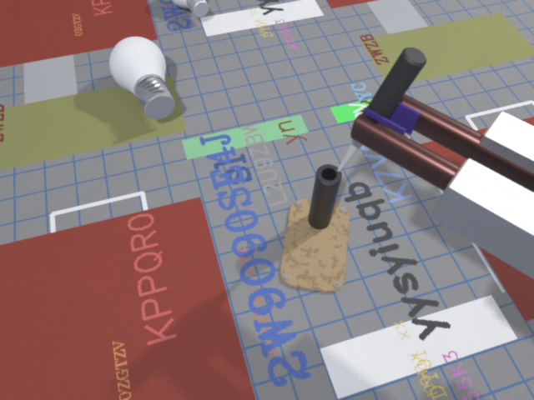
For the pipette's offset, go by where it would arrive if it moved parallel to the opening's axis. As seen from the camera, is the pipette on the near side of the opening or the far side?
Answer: near
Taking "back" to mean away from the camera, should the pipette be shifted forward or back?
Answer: back
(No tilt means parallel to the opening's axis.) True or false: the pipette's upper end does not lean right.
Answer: false
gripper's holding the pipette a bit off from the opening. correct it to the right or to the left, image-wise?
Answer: to the left
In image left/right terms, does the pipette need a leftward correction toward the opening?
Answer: Yes
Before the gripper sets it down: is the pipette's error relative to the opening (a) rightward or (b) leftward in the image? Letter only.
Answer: a
